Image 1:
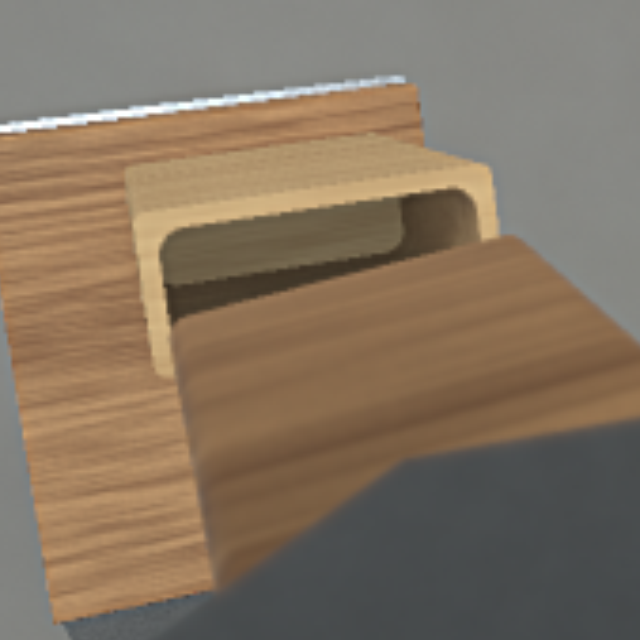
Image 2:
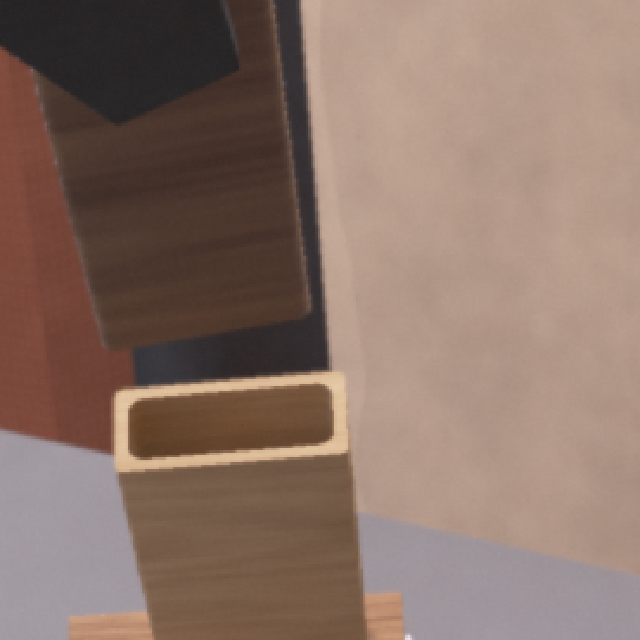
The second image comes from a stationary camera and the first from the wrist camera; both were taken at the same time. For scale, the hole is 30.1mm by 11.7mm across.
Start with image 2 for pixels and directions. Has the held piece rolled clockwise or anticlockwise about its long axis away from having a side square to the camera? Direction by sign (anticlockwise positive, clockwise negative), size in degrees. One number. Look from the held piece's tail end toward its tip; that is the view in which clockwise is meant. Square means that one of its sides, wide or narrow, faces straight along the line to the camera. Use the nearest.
-2
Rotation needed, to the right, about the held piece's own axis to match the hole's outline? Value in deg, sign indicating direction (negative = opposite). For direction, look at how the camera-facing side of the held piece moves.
-6
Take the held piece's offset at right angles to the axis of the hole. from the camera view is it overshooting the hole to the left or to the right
to the left
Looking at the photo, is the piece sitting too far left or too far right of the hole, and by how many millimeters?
Too far left, 1 mm
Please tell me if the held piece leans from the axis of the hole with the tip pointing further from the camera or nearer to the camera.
further
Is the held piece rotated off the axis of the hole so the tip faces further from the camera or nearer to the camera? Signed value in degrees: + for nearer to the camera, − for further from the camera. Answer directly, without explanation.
-7
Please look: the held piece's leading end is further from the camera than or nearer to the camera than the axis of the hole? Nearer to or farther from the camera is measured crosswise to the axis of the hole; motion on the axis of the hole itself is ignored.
nearer
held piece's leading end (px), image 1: [363, 335]
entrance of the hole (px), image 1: [327, 268]
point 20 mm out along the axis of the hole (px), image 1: [361, 299]
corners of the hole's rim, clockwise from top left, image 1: [155, 231], [473, 184], [488, 302], [173, 356]
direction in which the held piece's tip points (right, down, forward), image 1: [-0.31, -0.20, 0.93]
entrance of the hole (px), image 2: [230, 421]
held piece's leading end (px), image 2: [202, 304]
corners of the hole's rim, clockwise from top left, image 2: [128, 399], [331, 381], [335, 443], [127, 461]
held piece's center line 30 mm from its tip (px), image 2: [175, 163]
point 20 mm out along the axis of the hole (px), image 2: [215, 328]
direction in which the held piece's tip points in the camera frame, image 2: [0.15, 0.46, 0.87]
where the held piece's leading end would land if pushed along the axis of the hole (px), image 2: [222, 430]
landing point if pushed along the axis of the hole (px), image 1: [318, 286]
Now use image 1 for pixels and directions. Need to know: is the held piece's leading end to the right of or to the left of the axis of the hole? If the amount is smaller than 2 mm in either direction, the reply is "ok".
ok
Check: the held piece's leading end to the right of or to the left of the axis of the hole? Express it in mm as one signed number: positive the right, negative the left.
-1
